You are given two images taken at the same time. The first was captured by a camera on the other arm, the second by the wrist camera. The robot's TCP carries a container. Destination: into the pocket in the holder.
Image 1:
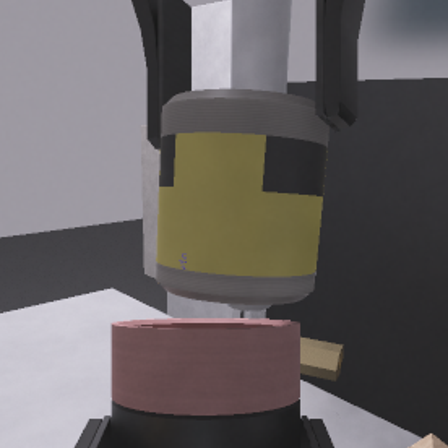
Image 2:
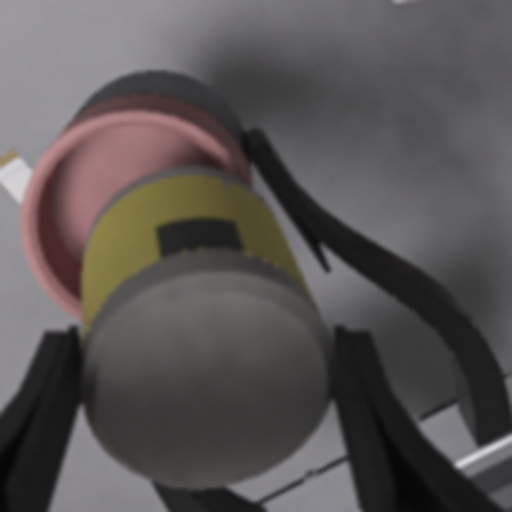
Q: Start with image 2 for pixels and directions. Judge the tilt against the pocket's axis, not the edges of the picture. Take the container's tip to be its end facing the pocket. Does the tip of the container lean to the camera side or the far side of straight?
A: It leans to the camera side, by 5°.
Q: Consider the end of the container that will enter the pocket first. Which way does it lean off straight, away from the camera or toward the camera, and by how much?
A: Toward the camera, 5°
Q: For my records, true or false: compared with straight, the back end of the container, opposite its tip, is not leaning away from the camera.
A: False
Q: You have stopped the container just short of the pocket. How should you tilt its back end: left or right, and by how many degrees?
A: Left, 9°
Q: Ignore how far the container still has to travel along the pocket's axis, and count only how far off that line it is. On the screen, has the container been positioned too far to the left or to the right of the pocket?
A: It has been positioned too far to the right.
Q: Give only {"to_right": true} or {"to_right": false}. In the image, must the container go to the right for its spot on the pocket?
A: {"to_right": false}
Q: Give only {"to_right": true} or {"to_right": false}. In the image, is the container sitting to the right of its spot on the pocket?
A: {"to_right": true}
